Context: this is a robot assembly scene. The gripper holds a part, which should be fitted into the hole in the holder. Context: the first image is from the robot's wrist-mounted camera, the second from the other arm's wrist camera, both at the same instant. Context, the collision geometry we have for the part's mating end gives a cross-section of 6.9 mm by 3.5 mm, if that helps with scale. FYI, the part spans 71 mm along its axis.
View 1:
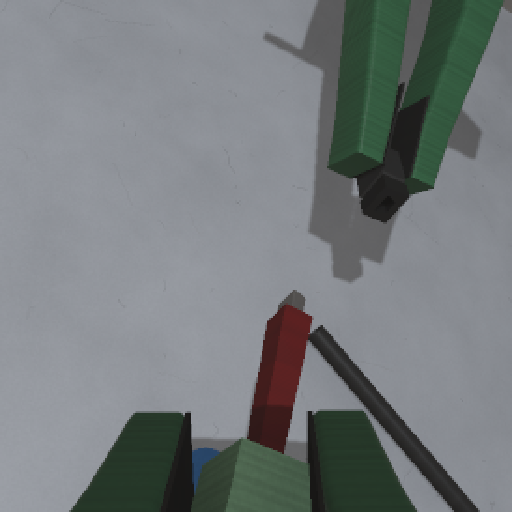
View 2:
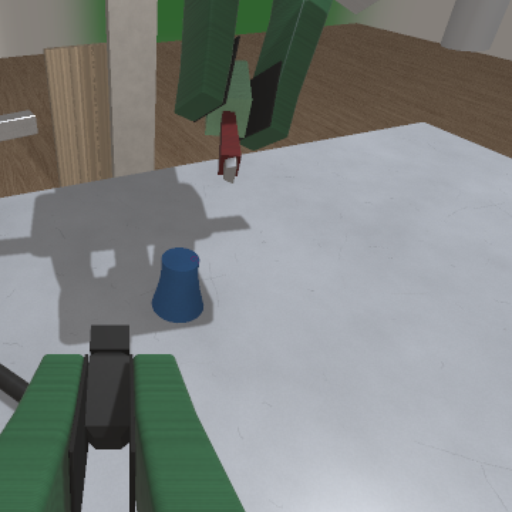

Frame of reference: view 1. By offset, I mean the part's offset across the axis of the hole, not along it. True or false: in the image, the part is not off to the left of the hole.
False
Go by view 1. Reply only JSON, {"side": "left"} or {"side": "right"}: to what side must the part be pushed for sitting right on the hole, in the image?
{"side": "right"}
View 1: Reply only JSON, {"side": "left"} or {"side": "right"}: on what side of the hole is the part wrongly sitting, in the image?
{"side": "left"}
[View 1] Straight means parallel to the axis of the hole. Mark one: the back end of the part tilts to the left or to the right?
left
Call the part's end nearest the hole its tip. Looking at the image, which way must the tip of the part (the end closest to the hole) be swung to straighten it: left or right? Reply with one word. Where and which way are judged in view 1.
left
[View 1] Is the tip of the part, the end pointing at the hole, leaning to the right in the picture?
Yes
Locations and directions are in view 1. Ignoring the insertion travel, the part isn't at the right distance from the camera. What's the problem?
It's too close to the camera.
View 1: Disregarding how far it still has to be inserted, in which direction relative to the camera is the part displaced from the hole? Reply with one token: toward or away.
toward
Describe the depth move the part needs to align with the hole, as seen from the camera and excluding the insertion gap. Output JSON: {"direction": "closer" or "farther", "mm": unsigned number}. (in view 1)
{"direction": "farther", "mm": 26}
